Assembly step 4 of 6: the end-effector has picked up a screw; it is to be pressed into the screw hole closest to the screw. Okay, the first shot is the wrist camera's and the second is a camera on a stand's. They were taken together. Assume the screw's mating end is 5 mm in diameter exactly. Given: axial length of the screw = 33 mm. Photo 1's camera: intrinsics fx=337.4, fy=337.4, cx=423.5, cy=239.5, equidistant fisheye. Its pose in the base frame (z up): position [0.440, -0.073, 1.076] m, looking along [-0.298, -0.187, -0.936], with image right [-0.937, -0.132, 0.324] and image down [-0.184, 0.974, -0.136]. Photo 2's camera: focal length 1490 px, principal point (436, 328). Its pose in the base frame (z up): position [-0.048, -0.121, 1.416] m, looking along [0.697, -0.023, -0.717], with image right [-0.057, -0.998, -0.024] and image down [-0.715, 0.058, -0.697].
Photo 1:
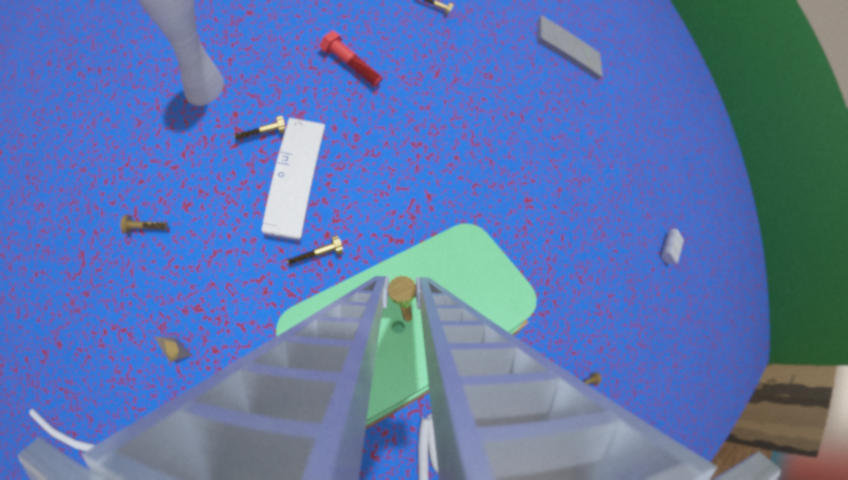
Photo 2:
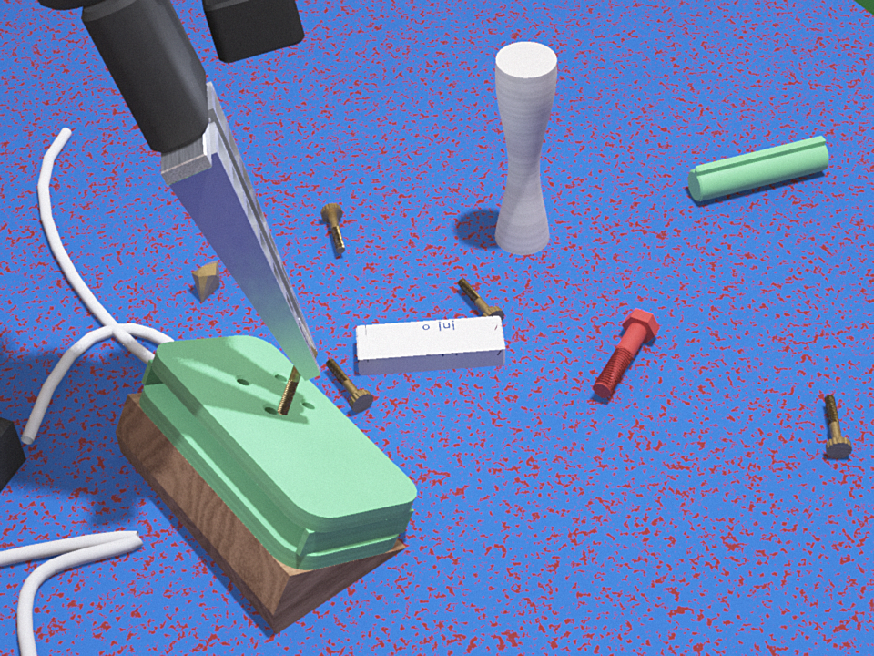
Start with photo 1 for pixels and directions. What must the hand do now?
Swing the screw's back end 6° right, pivoting on its tip. Move the screw 4.4 mm left and 4.0 mm towards the camera. Then push it straight in.
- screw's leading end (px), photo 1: (407, 316)
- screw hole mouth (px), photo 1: (398, 325)
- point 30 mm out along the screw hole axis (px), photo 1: (398, 301)
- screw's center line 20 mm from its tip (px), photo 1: (404, 300)
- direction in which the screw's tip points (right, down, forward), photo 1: [0.03, 0.56, 0.83]
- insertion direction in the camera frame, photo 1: [-0.07, 0.56, 0.83]
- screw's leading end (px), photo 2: (282, 412)
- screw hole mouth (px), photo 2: (271, 409)
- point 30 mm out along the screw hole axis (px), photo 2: (293, 353)
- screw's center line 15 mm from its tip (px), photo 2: (292, 383)
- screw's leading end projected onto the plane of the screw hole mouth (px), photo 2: (280, 416)
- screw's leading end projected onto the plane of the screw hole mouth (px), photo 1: (407, 318)
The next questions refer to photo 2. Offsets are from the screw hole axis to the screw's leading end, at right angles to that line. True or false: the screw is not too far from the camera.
True
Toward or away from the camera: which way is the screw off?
Toward the camera
